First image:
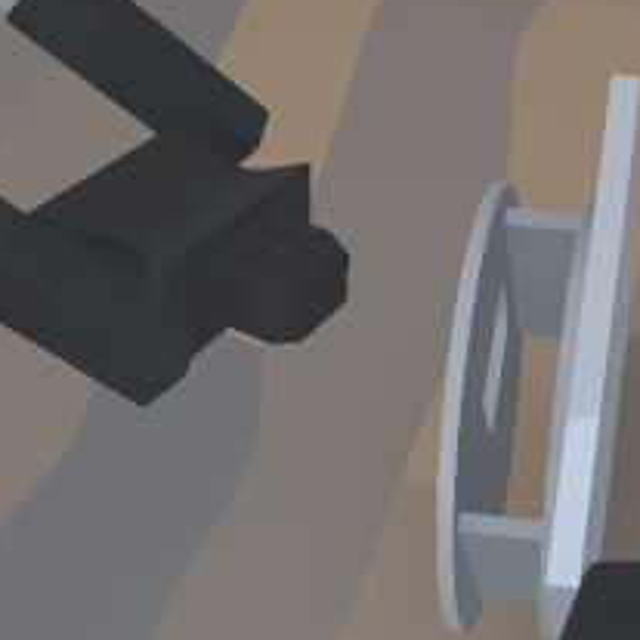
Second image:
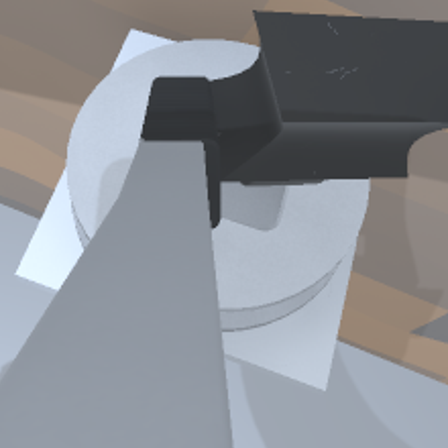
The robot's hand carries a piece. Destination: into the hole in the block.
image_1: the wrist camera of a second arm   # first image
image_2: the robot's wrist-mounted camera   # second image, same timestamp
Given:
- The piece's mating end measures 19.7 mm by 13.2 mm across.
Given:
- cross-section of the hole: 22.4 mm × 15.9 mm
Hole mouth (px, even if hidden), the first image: [482, 358]
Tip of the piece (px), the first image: [323, 296]
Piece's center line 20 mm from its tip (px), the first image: [219, 254]
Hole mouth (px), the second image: [236, 187]
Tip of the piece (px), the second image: [267, 162]
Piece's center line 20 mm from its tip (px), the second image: [316, 119]
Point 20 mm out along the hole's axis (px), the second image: [246, 146]
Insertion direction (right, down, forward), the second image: [0.02, 0.58, 0.81]
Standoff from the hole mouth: 2.66 cm
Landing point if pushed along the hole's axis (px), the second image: [252, 215]
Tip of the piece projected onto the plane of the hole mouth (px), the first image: [483, 313]
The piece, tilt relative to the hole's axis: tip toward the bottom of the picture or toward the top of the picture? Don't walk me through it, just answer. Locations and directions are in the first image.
Down
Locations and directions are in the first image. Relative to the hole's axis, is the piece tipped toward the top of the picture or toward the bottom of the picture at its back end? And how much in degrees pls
15 degrees up
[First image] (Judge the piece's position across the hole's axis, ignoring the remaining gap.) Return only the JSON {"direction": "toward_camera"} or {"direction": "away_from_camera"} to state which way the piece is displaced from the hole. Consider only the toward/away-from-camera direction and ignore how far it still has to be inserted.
{"direction": "toward_camera"}
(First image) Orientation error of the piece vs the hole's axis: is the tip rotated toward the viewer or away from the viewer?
Toward
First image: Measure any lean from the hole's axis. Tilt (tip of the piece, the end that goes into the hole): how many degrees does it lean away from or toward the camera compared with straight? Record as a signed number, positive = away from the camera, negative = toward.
-11°
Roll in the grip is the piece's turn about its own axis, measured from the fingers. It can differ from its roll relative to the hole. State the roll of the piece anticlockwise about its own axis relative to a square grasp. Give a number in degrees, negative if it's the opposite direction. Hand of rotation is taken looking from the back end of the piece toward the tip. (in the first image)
+10
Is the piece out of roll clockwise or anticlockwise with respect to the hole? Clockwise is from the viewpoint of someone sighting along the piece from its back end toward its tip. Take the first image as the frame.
Anticlockwise
